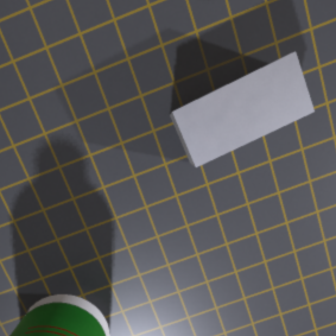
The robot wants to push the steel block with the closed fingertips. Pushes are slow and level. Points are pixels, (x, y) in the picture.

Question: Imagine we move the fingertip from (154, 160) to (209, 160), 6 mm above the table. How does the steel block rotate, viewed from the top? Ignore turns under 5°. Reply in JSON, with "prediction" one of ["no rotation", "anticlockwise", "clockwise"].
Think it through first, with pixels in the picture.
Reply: In the picture, it goes mostly right.
The center of mass is at (236, 113). Projected to the push's height, it's at (231, 114).
The push's line passes below the center of mass.
Pushing right, below the center of mass, turns it counterclockwise.
Answer: {"prediction": "anticlockwise"}
